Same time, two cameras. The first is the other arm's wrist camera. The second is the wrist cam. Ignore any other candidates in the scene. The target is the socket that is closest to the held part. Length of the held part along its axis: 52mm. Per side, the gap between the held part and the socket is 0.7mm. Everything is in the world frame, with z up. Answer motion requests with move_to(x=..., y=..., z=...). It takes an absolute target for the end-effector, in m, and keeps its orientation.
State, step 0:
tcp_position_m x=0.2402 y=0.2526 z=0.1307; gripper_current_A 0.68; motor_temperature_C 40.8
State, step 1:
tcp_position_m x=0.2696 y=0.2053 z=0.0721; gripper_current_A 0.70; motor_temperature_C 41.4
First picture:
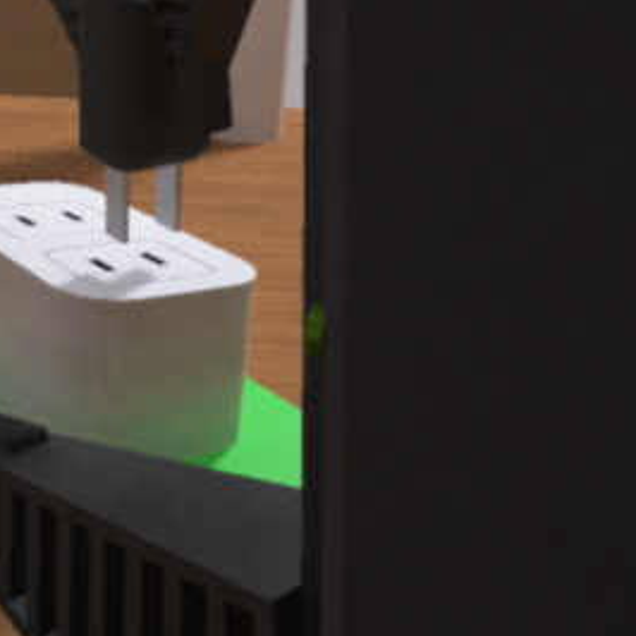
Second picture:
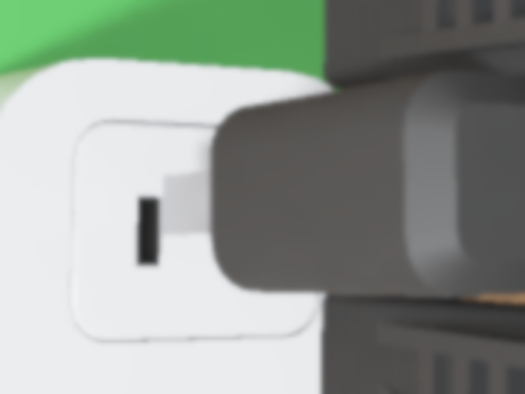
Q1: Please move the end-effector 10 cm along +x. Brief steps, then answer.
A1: Now at x=0.2696 y=0.2053 z=0.0721
Move by x=0.1000 y=0.0000 z=0.0000
x: 0.2696 + 0.1000 = 0.3696
y: 0.2053 + 0.0000 = 0.2053
z: 0.0721 + 0.0000 = 0.0721
Answer: move_to(x=0.3696, y=0.2053, z=0.0721)
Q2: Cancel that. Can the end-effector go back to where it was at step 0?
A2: move_to(x=0.2402, y=0.2526, z=0.1307)
